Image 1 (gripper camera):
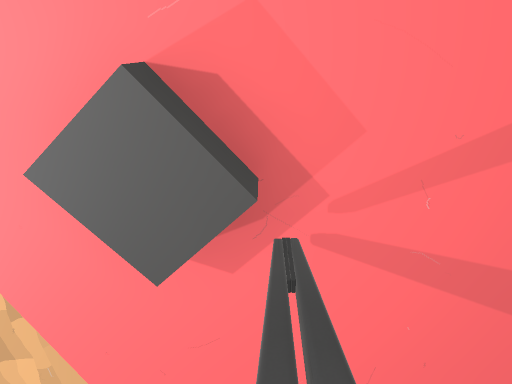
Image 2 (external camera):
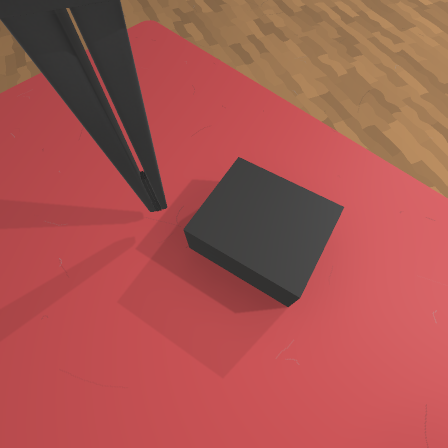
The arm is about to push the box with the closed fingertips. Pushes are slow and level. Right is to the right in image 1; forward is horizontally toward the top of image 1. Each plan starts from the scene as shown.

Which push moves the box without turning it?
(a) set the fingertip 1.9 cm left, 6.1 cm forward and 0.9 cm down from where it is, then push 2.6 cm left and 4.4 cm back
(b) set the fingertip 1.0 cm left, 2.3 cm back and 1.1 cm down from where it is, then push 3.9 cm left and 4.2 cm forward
(b)

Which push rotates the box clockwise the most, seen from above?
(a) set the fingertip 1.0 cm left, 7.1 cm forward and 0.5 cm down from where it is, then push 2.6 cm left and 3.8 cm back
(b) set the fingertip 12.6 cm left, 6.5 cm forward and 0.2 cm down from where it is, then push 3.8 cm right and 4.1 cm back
(a)

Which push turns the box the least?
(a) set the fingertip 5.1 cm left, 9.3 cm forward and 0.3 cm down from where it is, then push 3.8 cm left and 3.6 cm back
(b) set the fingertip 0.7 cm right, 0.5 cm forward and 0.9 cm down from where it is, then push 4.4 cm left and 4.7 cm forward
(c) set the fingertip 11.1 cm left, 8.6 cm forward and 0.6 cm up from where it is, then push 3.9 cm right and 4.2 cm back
(c)

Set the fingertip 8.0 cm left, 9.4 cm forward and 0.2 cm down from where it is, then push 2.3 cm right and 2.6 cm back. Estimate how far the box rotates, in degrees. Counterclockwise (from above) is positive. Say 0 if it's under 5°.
-16

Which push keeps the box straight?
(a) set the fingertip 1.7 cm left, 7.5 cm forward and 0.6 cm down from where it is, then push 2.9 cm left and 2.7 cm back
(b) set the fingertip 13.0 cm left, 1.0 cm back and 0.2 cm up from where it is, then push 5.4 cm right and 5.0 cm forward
(a)

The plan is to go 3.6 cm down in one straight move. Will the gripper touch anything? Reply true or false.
true

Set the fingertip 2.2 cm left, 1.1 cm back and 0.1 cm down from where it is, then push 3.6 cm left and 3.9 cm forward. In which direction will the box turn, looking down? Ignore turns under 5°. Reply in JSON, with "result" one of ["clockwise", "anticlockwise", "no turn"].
{"result": "no turn"}

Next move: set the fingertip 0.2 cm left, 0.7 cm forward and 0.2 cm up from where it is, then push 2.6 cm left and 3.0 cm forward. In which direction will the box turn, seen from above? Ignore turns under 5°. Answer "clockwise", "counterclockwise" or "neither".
counterclockwise

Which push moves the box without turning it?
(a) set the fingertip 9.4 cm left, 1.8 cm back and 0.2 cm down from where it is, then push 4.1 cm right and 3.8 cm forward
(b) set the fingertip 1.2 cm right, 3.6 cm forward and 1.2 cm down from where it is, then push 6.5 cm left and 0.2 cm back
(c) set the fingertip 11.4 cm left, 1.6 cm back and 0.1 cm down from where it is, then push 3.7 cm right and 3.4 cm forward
(c)

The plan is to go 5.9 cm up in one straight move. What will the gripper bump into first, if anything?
Nothing

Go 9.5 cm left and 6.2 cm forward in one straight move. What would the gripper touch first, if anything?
The box

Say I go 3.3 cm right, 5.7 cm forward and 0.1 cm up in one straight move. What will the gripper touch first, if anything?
Nothing

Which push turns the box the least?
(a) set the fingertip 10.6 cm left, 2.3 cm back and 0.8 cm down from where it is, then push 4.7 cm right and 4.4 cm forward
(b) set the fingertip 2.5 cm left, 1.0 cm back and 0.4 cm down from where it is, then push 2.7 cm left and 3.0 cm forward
(b)
